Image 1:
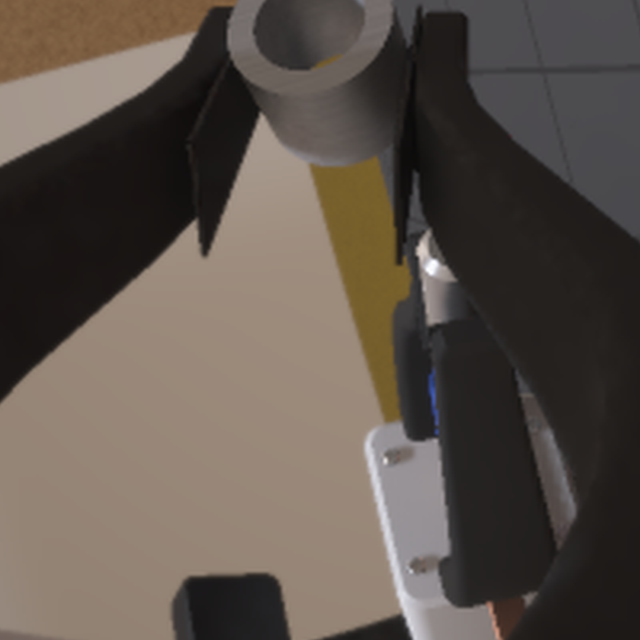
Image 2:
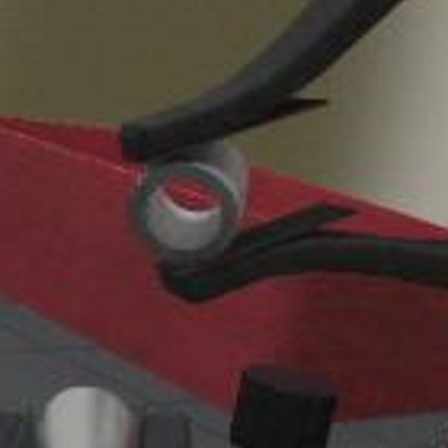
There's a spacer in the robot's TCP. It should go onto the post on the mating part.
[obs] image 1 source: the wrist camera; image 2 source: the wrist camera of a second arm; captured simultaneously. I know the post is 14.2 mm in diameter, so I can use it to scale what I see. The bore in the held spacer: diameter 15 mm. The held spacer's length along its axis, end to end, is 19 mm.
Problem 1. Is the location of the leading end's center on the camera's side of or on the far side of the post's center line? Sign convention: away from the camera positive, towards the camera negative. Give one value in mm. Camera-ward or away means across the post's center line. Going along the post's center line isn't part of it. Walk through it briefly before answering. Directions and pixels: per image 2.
Image 2: leading end at [183, 215], post at [87, 424]
Image 1: leading end at [343, 98], post at [454, 244]
Let g be the gap along the axis, d the offset away from image 2's camera, and s the offset to the right in image 2
s ≈ 13.3 mm
In image 2 it looks 43.4 mm out along the axis: 0.42 g - 0.91 d + 0.08 s = 43.4
In image 1 it looks 21.8 mm out along the axis: 0.57 g + 0.21 d - 0.79 s = 21.8
Solving: g = 63.1 mm, d = -17.4 mm
So: -17.4
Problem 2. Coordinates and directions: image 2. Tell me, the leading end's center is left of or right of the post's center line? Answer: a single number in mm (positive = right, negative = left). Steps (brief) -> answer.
Leading end at [183, 215], post at [87, 424]
Gap along the axis ≈ 63.2 mm
Pushed straight on, it lands at [184, 323]
Its miss has a component of 88.6 px right
Scale that way ≈ 6.67 px/mm
Offset = 88.6 / 6.67 = 13.3 mm
So: +13.3
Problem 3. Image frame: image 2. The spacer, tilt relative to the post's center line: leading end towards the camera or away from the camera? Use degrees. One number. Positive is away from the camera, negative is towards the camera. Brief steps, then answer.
Leading end at [183, 215]
10 mm back along its center line: [190, 196]
If it were straight, that would be at [183, 202]
The difference has a component of 7.7 px towards the camera
At about 4.76 px/mm, that's 7.7 / 4.76 = 1.6 mm
Its rear end leans asin(1.6 / 10) = 9° that way, so its leading end points away from the camera
So: +9
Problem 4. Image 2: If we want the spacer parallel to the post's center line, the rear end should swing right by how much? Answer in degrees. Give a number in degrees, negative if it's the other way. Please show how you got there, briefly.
Leading end at [183, 215]
10 mm back along its center line: [190, 196]
If it were straight, that would be at [183, 202]
The difference has a component of 6.2 px right
At about 4.92 px/mm, that's 6.2 / 4.92 = 1.3 mm
Its rear end leans asin(1.3 / 10) = 7° that way, so its leading end points left
So: -7
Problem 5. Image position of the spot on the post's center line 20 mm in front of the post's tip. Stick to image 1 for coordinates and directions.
[448, 180]
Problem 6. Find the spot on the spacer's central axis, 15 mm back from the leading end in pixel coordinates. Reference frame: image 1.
[317, 39]
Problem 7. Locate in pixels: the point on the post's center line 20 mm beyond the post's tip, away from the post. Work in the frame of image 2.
[95, 375]
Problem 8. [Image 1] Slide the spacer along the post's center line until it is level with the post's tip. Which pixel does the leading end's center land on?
[386, 329]
